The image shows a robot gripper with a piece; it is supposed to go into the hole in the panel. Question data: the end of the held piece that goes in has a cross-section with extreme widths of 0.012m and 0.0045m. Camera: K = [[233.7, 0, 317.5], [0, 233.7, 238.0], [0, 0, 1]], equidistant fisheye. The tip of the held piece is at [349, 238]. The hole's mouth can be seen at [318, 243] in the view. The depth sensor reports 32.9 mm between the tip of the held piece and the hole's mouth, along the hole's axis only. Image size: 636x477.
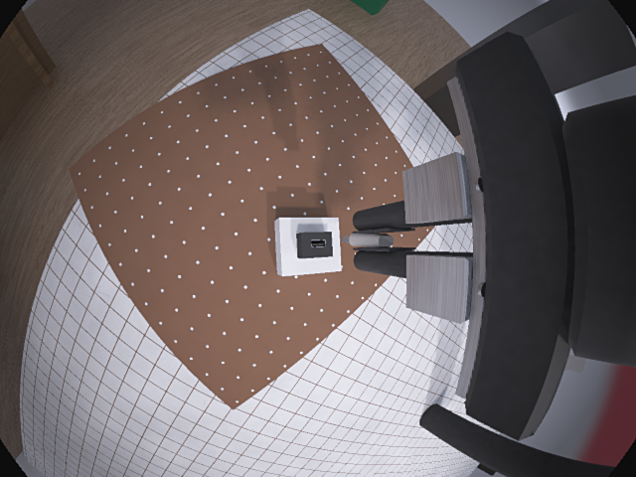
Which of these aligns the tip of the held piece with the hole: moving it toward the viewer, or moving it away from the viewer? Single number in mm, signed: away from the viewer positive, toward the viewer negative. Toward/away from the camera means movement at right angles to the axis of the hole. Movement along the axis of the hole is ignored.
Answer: -10.8
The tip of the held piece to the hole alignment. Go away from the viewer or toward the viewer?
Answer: toward
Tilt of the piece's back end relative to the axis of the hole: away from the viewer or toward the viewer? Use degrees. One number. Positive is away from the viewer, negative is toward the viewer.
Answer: 0
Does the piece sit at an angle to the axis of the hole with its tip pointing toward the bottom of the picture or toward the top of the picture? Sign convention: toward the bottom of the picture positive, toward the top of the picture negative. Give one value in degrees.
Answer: -5
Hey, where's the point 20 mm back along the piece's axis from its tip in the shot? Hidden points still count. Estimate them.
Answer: [365, 239]
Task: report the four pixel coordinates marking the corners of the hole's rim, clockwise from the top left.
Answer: [311, 240], [325, 240], [325, 246], [311, 246]
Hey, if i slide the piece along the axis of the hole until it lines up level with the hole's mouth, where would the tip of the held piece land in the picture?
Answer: [330, 241]
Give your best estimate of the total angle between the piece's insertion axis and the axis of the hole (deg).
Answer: 5
